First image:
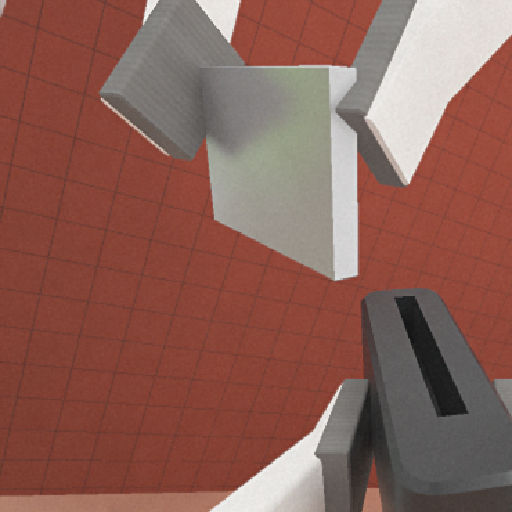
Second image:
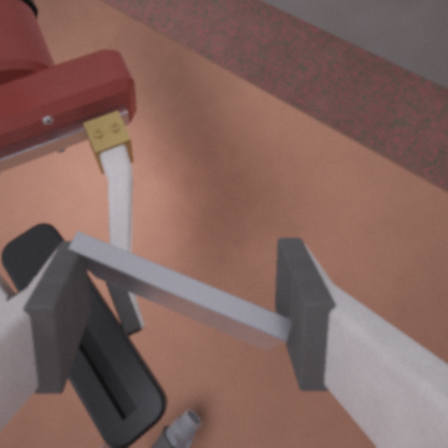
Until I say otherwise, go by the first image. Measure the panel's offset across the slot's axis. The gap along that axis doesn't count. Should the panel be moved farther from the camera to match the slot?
No
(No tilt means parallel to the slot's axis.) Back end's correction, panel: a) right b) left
b
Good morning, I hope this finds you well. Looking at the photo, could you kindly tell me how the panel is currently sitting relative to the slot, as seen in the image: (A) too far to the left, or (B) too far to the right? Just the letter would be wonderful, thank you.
A
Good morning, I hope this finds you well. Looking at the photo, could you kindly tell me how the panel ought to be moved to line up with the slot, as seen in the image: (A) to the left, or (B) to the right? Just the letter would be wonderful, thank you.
B
